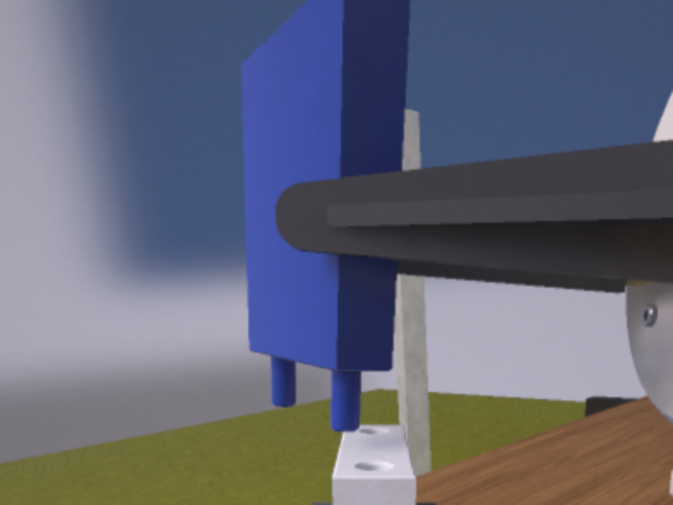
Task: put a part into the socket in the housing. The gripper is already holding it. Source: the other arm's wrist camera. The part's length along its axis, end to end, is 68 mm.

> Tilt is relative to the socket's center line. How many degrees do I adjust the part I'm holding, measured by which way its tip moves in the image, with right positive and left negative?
2°
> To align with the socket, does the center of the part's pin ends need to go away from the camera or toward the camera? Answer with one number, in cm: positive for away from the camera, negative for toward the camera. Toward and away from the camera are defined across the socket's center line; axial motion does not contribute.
-1.43
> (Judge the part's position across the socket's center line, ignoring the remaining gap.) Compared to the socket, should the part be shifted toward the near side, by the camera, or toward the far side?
Toward the near side, 14.3 mm.
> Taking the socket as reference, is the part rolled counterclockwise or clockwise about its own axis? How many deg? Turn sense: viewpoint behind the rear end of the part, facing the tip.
30° counterclockwise
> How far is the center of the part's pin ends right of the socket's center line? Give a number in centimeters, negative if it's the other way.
-1.26
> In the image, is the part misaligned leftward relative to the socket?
Yes
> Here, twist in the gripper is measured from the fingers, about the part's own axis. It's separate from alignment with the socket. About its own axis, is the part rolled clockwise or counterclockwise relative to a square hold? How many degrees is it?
30° counterclockwise
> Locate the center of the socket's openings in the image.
[374, 446]
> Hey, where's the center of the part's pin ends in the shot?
[311, 416]
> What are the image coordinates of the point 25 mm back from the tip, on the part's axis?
[312, 291]
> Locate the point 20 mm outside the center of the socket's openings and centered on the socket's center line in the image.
[374, 338]
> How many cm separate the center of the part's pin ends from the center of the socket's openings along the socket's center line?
0.35 cm
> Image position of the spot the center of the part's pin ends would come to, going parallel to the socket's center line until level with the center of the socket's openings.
[312, 432]
